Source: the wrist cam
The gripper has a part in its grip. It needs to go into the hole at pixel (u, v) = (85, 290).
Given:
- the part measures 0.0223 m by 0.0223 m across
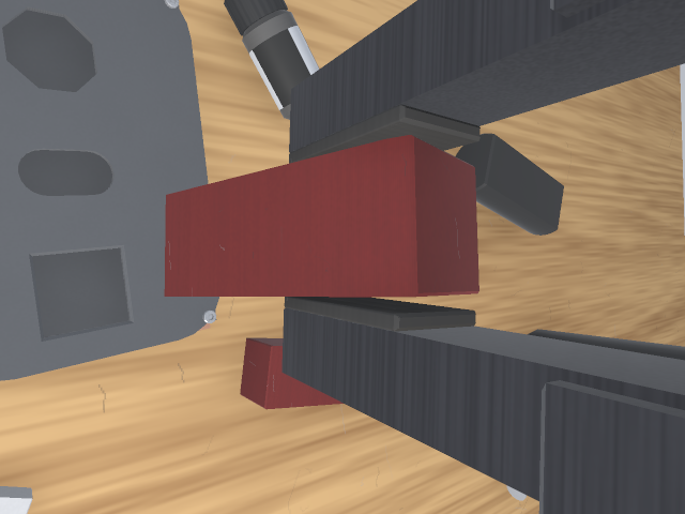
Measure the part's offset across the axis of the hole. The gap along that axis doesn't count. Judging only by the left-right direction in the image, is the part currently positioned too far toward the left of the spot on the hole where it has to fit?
No

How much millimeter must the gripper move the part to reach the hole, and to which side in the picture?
16.5 mm to the left

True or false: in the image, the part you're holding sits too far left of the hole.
False

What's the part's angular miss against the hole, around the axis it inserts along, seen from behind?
9 degrees clockwise

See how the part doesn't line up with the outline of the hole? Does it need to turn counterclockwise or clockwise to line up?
counterclockwise

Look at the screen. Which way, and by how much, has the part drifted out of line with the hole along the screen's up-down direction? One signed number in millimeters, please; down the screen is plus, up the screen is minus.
-11.0 mm

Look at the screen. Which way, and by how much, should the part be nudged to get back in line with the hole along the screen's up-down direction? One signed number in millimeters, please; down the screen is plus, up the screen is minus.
+11.0 mm

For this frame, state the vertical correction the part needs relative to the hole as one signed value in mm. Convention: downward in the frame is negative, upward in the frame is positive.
-11.0 mm

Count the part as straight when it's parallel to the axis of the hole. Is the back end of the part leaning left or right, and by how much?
Right, 10°

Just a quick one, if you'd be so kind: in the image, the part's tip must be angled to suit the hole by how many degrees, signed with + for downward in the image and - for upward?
-2°
